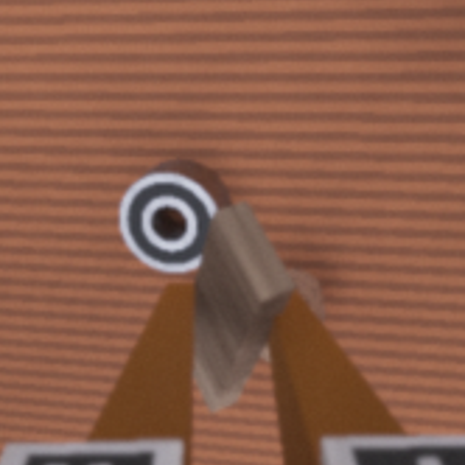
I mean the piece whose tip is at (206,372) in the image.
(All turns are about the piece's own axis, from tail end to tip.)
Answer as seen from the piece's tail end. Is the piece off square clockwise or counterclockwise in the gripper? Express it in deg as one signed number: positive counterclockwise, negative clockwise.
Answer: +26

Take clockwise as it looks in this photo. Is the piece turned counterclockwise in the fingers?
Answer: yes

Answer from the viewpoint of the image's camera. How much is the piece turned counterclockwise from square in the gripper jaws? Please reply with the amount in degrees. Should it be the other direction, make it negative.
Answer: +26

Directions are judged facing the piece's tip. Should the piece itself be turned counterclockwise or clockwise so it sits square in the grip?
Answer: counterclockwise
